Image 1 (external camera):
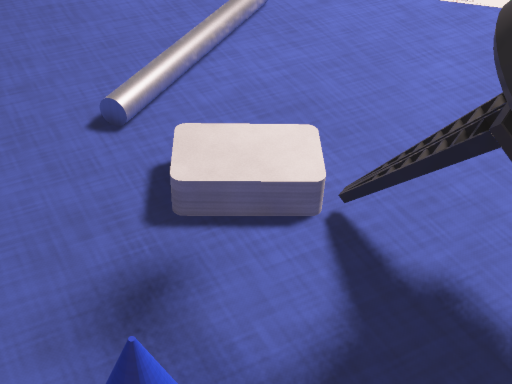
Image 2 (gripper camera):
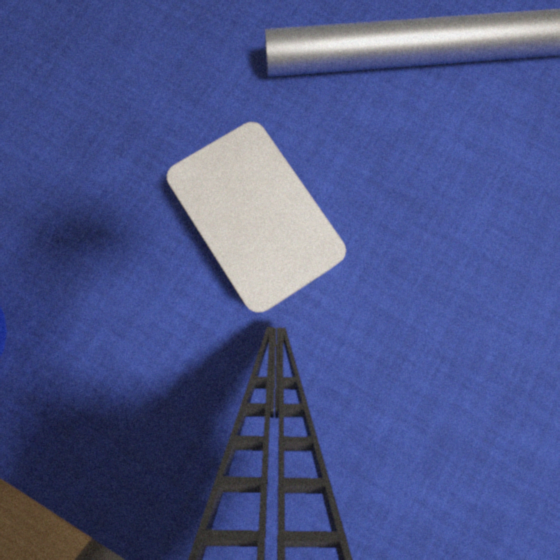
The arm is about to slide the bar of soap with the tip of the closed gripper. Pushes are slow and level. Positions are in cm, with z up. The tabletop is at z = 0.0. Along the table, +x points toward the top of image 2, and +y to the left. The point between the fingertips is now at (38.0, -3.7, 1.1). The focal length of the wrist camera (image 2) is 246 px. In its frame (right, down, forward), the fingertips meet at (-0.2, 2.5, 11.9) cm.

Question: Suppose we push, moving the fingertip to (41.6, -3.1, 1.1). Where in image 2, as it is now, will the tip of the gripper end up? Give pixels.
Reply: (263, 257)

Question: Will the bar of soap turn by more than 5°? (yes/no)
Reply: no

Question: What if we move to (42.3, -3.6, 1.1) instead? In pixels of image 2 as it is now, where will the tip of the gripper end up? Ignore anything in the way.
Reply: (275, 243)

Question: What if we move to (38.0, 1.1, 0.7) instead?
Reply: (179, 330)
